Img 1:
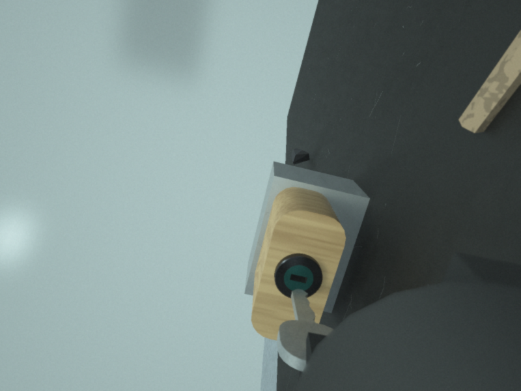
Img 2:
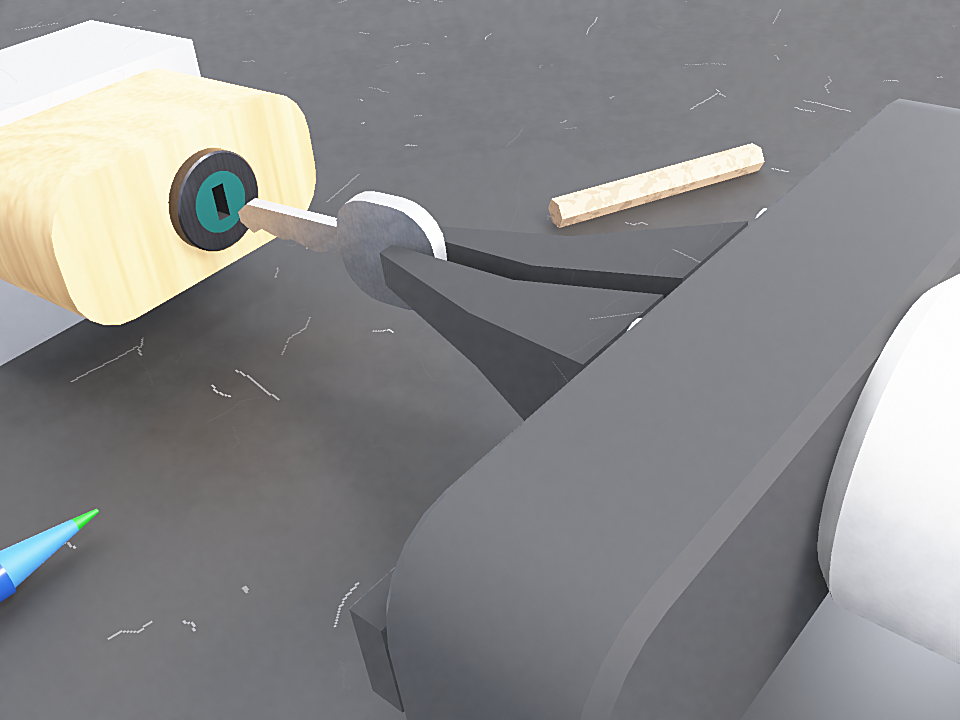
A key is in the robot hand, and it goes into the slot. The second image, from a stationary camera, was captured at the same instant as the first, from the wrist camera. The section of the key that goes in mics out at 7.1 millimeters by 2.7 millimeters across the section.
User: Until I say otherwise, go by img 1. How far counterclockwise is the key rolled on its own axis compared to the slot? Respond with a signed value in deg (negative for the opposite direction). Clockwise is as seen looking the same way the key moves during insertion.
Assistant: +3
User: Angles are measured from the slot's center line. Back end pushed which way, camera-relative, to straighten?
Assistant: Away from the camera.
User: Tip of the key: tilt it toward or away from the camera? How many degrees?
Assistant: Toward, 4°
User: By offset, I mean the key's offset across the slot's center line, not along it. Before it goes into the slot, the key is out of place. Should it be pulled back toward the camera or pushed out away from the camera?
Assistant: Pulled back
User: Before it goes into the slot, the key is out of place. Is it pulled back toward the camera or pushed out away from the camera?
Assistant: Pushed out
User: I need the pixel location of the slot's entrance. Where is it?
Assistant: x=298, y=278
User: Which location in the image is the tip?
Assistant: x=299, y=292
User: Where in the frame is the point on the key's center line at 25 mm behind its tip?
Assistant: x=307, y=324
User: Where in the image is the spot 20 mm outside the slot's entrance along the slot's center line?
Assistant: x=302, y=304
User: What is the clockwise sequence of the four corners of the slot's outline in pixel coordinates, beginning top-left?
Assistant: x=291, y=273, x=307, y=277, x=305, y=283, x=289, y=279
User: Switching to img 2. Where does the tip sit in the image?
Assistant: x=243, y=213
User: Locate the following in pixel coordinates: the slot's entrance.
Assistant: x=220, y=202
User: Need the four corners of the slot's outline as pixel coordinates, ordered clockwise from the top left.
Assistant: x=211, y=188, x=222, y=182, x=230, y=215, x=219, y=221
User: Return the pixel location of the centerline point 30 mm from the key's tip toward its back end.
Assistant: x=361, y=244
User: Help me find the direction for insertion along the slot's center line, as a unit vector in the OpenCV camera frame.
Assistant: [-0.80, -0.29, 0.52]
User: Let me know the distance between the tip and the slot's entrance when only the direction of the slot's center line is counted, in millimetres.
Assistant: 8.8 mm
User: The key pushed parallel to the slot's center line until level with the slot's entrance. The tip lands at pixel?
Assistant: x=215, y=204
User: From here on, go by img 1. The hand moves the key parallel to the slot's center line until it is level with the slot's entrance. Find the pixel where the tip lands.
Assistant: x=297, y=281
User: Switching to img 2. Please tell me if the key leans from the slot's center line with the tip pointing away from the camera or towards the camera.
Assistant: Towards
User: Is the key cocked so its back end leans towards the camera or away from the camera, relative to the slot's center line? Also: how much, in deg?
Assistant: Away, 5 deg
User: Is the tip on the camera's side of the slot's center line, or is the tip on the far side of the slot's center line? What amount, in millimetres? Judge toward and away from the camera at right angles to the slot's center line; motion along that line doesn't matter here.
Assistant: Camera's side, 1.3 mm
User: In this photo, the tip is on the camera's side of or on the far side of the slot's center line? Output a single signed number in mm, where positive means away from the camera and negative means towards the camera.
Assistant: -1.3
